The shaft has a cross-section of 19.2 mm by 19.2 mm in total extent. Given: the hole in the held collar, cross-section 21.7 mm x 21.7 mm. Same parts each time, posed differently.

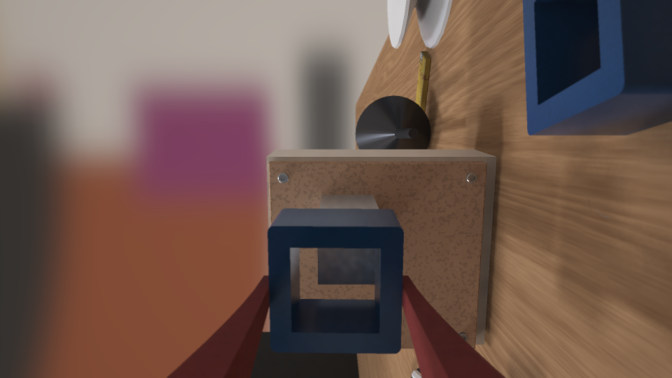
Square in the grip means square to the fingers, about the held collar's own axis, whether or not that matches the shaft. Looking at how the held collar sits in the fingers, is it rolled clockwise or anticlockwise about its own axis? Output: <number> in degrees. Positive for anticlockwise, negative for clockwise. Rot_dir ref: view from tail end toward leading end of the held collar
0.0

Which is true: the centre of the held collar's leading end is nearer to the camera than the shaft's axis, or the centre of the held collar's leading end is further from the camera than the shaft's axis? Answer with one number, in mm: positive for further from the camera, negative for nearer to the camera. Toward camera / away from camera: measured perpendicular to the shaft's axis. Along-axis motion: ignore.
2

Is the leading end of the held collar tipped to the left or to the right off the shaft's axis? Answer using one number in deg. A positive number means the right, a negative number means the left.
1.4
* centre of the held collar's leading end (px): (337, 263)
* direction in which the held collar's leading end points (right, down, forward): [0.02, -0.17, 0.99]
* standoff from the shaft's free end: 3 mm

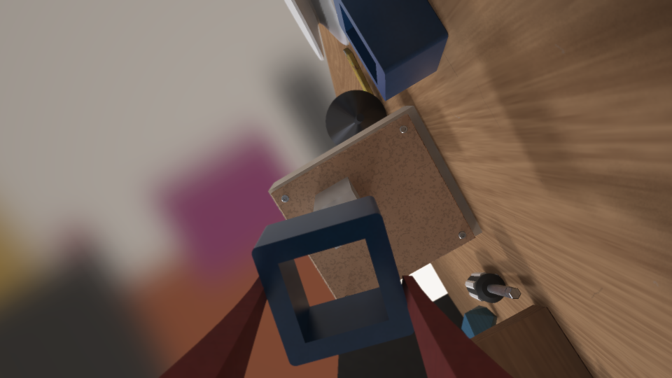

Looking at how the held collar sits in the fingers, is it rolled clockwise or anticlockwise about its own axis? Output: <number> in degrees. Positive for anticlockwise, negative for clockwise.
16.6

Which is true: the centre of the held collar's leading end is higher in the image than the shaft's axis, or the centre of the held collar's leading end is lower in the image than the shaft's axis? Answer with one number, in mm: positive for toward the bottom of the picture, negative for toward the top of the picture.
-4

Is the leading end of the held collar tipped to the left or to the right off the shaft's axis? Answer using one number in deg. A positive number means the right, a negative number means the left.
1.2
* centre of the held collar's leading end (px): (334, 262)
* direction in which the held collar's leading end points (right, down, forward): [0.00, -0.19, 0.98]

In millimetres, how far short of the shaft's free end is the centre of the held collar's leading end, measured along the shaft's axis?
Unclear from nearly end-on: probably 49 to 70 mm. A side view would help.

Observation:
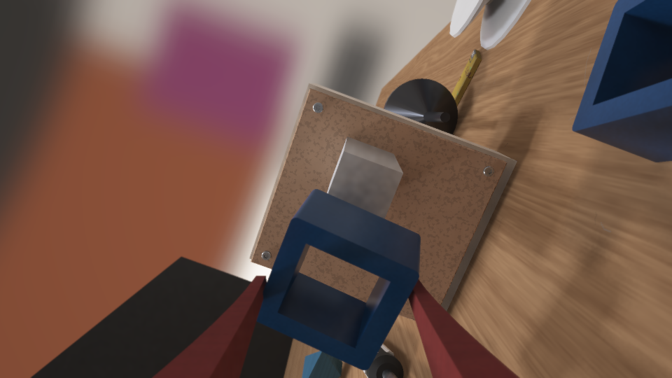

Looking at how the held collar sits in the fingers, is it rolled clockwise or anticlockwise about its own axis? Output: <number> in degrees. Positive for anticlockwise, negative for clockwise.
-21.6

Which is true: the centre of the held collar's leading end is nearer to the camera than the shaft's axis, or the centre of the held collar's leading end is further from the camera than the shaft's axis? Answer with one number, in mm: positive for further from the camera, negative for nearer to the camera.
17

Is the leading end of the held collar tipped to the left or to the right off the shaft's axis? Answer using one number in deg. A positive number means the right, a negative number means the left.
7.9
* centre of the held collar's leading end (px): (345, 258)
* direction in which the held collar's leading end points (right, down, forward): [0.19, -0.33, 0.92]

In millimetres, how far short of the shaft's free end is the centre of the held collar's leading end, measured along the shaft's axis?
Unclear from nearly end-on: probably 2 to 17 mm. A side view would help.

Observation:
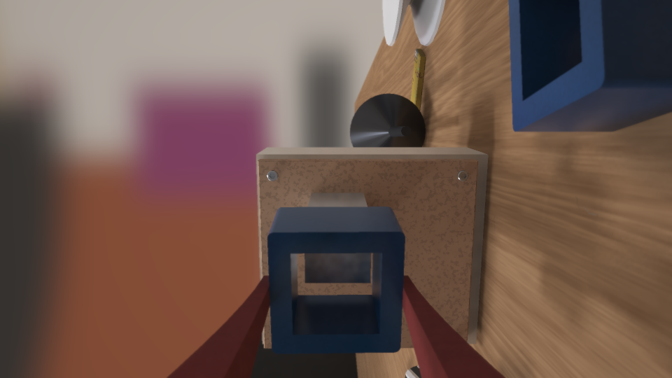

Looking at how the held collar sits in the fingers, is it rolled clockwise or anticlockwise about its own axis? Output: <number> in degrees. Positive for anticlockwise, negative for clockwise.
0.0

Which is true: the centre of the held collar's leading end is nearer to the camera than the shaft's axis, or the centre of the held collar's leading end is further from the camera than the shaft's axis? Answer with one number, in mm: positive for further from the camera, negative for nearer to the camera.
2

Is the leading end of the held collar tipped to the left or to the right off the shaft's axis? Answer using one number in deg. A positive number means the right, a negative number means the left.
-1.0
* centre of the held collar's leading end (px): (335, 260)
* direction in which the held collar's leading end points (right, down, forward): [-0.02, -0.25, 0.97]
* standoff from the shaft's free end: 1 mm

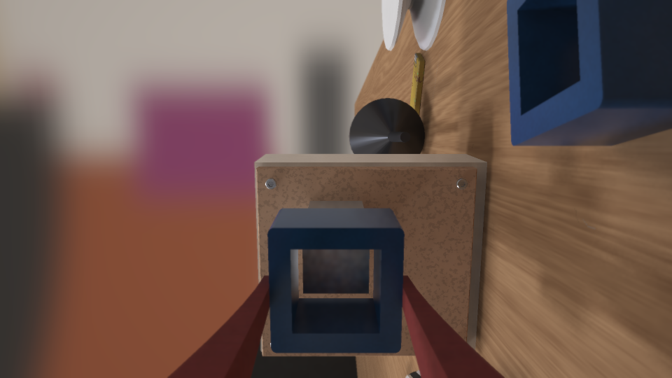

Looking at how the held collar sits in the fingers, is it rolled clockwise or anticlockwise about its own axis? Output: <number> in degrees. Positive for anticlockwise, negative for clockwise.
0.0

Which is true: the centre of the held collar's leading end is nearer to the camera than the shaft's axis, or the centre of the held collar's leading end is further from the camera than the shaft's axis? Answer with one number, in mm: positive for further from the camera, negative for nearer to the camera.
0

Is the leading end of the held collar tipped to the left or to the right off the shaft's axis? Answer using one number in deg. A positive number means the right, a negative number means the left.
0.0
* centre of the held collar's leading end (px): (336, 262)
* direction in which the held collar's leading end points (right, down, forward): [0.00, -0.19, 0.98]
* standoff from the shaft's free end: 0 mm

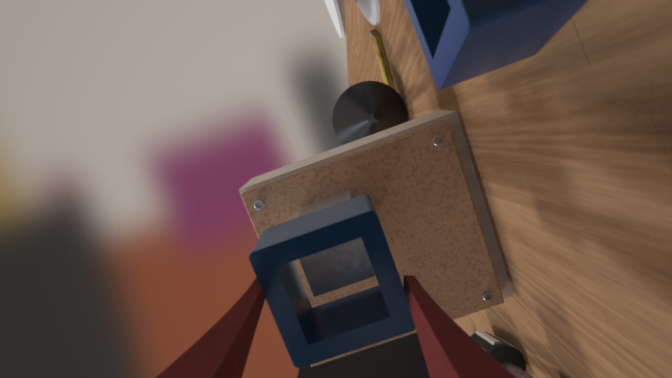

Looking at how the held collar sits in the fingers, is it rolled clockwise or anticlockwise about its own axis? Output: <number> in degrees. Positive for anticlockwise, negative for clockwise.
20.0

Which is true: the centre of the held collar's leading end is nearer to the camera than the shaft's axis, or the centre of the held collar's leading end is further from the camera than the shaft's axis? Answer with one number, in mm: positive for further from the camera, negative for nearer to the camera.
1

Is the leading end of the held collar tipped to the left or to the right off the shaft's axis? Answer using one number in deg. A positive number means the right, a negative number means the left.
0.0
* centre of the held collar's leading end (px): (334, 262)
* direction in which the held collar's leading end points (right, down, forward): [0.00, -0.19, 0.98]
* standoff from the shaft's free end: 2 mm

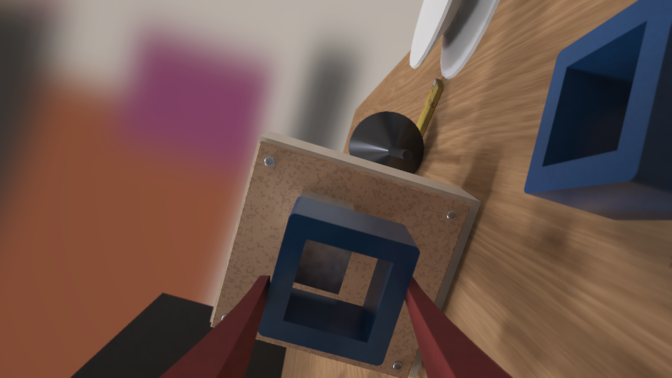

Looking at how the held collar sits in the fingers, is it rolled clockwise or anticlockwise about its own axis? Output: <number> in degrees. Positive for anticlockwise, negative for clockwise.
-16.0

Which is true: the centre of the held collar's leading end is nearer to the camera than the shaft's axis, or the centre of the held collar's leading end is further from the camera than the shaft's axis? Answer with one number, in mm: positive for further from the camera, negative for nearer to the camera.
2

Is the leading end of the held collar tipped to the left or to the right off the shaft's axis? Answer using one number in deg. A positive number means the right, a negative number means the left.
0.0
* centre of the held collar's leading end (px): (337, 262)
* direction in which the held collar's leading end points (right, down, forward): [0.00, -0.19, 0.98]
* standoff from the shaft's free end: 0 mm

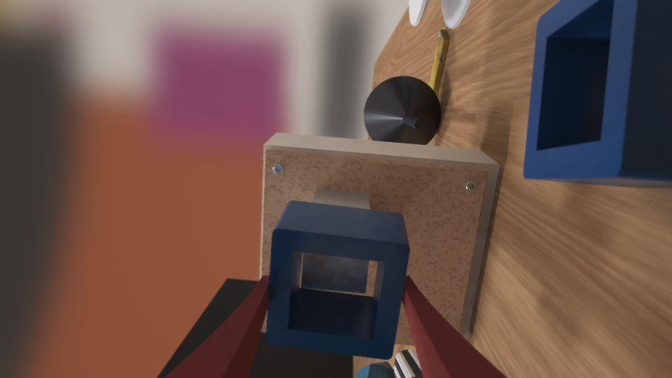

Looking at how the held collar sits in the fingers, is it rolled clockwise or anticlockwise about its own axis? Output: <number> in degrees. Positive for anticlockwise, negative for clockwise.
-5.7

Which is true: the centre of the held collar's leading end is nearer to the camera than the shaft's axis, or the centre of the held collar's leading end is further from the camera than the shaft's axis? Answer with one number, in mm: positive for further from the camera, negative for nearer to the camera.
-1

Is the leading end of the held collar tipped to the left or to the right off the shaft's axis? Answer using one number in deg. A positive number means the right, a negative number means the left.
1.5
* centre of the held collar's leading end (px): (339, 259)
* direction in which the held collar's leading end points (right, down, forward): [0.07, -0.30, 0.95]
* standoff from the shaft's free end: 1 mm
